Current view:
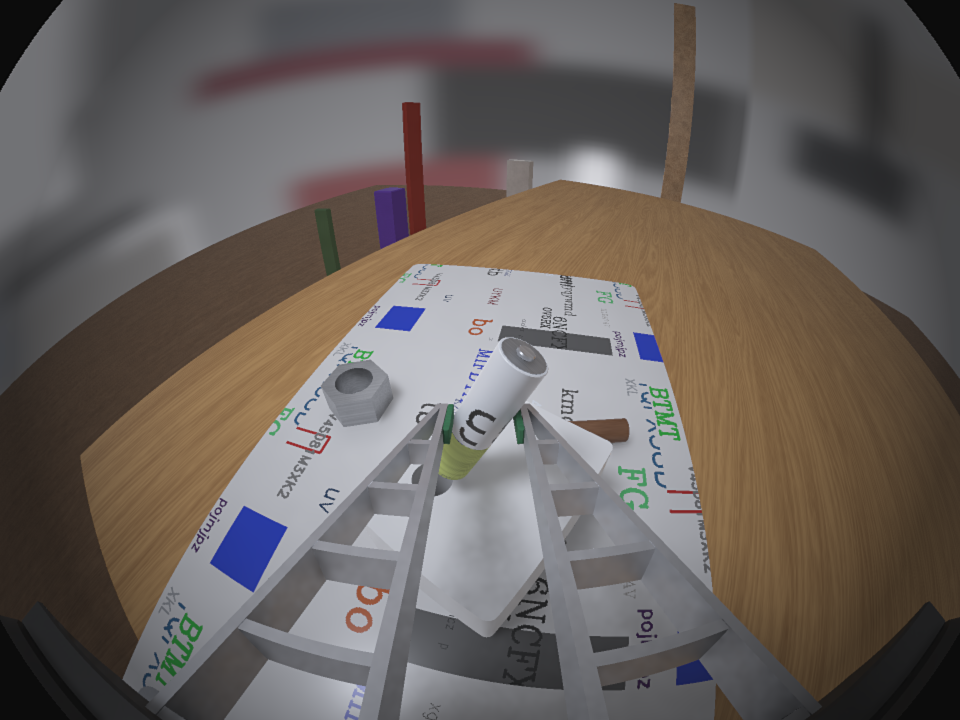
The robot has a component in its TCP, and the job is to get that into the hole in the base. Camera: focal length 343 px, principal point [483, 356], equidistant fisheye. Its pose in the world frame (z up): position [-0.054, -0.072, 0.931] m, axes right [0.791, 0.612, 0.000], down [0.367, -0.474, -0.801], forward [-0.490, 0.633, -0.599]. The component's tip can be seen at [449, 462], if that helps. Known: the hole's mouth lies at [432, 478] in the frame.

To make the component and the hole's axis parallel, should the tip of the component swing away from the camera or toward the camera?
toward

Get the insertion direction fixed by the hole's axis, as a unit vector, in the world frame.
[0.00, 0.00, -1.00]

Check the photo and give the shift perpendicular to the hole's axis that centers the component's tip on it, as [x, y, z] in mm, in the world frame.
[-6.0, -4.2, 0.0]

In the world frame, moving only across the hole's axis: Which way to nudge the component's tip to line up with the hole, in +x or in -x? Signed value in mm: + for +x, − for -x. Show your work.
Move right ≈ -7.1 mm, along [0.64, 0.77, 0.00]
Move away from the camera ≈ 1.9 mm, along [-0.77, 0.64, 0.00]
x: -7.1 × 0.64 + 1.9 × -0.77 = -6.0 mm
Answer: -6.0

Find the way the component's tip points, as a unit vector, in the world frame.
[-0.34, -0.26, -0.90]

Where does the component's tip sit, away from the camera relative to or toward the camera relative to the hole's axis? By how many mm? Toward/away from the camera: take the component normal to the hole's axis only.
toward, 1.9 mm

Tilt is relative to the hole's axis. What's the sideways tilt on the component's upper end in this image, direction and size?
Right, 25°

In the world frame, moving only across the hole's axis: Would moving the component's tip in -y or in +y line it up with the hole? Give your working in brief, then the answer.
Move right ≈ -7.1 mm, along [0.64, 0.77, 0.00]
Move away from the camera ≈ 1.9 mm, along [-0.77, 0.64, 0.00]
y: -7.1 × 0.77 + 1.9 × 0.64 = -4.3 mm
Answer: -y
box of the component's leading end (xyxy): [429, 444, 469, 480]
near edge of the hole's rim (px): [434, 496]
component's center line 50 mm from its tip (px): [524, 355]
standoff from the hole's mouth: 11.3 mm
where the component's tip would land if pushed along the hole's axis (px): [452, 479]
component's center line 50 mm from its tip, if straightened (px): [436, 338]
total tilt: 25°
